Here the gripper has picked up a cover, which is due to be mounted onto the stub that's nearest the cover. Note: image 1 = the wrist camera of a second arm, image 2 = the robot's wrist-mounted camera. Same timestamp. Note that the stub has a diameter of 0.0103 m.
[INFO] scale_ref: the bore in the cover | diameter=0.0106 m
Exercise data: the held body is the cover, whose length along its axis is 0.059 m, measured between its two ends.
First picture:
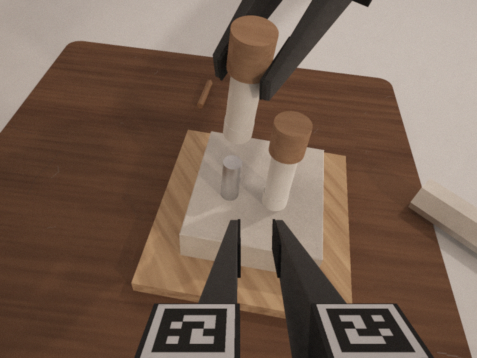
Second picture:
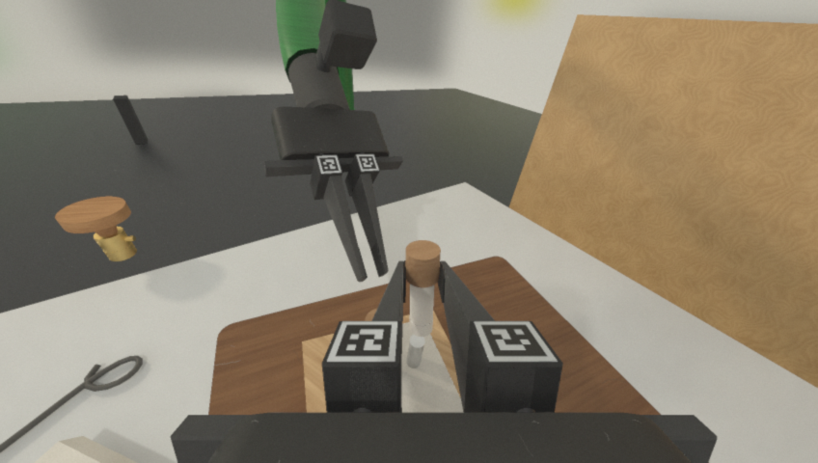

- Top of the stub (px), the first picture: [232, 162]
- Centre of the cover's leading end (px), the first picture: [237, 133]
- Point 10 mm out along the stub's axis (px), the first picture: [234, 148]
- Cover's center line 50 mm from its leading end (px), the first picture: [251, 49]
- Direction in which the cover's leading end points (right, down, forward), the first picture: [-0.11, 0.55, 0.83]
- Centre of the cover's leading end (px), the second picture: [421, 327]
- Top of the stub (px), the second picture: [417, 340]
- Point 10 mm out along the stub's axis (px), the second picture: [419, 331]
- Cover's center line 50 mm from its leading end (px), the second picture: [422, 262]
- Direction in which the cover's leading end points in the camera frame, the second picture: [0.00, 0.86, 0.51]
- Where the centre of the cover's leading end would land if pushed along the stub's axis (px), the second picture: [417, 344]
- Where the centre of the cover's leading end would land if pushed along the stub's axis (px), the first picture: [234, 159]
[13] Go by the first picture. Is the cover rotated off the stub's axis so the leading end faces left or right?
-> Left
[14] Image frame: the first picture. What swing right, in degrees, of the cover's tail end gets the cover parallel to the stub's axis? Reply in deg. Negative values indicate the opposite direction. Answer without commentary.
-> -2
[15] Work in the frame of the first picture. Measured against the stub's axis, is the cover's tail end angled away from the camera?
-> No
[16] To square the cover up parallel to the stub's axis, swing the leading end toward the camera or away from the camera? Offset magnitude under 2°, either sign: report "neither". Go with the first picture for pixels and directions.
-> Toward
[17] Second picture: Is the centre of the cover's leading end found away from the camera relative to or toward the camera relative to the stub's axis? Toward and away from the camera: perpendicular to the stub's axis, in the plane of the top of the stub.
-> Toward
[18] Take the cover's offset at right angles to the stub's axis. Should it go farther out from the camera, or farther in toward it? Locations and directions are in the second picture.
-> Farther out from the camera, 2 mm.
